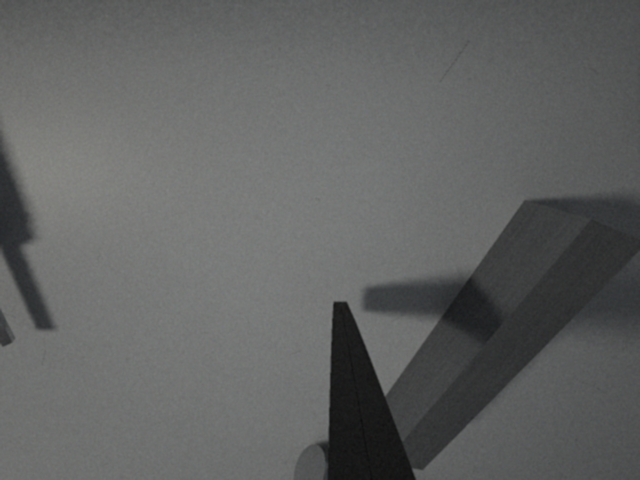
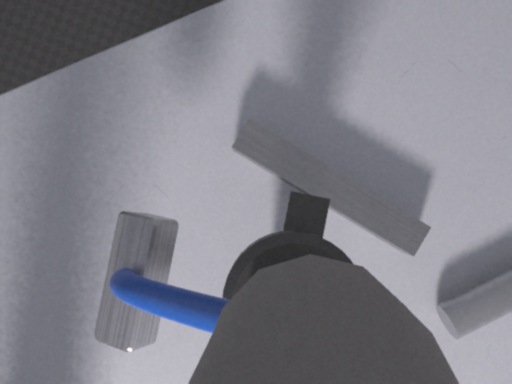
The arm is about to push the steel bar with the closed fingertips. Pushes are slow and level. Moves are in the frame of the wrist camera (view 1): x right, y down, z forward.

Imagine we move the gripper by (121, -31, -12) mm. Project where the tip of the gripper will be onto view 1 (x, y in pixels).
(628, 247)

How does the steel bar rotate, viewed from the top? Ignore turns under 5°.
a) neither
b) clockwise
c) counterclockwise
b
